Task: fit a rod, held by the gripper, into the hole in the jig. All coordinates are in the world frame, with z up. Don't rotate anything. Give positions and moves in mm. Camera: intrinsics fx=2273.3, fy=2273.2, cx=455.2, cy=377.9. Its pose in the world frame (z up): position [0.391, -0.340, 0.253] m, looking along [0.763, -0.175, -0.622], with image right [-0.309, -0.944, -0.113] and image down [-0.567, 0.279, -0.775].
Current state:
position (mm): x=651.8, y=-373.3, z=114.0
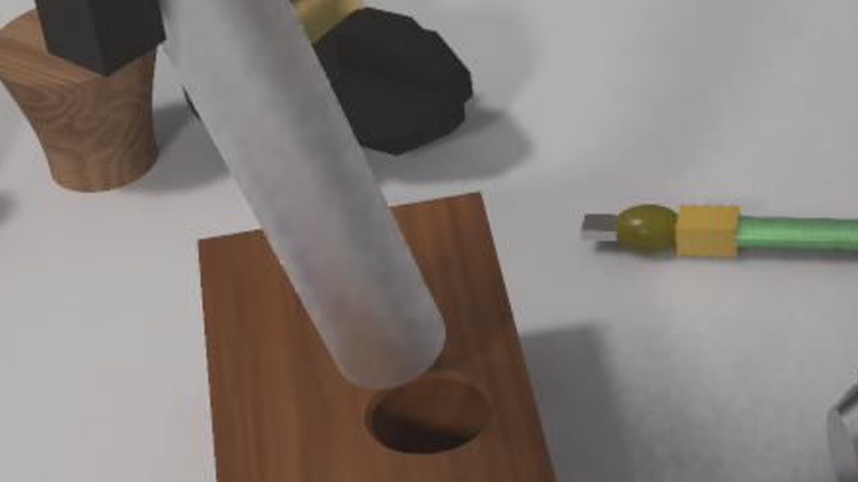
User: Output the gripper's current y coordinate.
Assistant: -373.3 mm
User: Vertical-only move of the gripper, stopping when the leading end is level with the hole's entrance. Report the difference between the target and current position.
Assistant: x=0.0, y=0.0, z=-9.4
